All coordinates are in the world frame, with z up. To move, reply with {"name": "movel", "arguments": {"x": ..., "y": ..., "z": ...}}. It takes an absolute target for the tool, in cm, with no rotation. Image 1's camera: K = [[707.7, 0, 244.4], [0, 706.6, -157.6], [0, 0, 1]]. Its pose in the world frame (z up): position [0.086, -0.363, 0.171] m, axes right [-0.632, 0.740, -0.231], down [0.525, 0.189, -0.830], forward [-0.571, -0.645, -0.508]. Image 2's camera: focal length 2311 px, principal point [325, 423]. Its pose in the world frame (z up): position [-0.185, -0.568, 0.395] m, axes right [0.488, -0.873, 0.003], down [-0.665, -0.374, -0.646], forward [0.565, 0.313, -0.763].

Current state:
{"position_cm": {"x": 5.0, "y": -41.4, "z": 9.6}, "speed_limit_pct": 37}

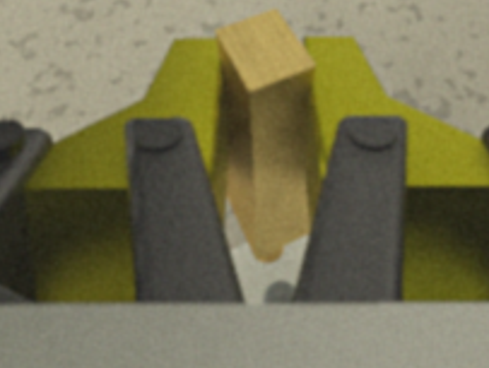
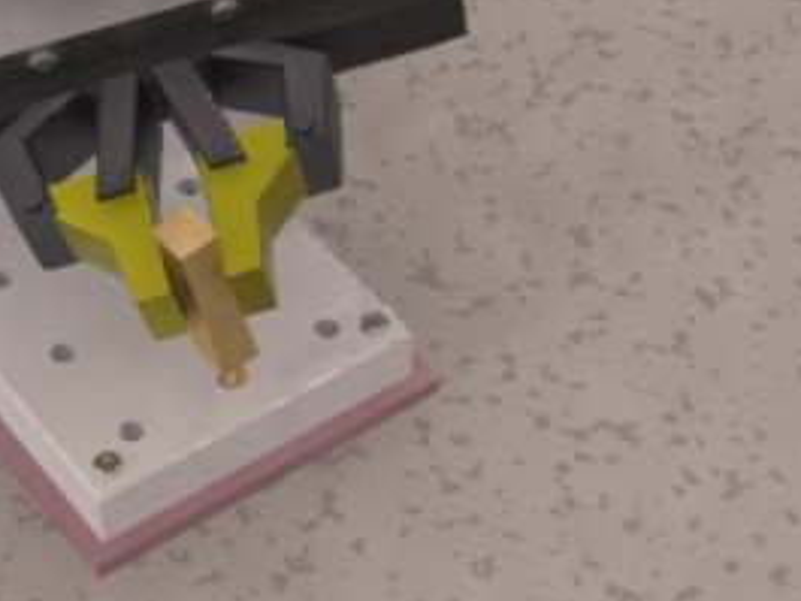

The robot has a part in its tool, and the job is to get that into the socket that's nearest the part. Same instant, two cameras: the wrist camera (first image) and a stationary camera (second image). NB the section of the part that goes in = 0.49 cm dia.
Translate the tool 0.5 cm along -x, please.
{"name": "movel", "arguments": {"x": 4.5, "y": -41.4, "z": 9.6}}

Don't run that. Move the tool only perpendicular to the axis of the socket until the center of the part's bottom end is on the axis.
{"name": "movel", "arguments": {"x": 5.3, "y": -41.1, "z": 9.6}}
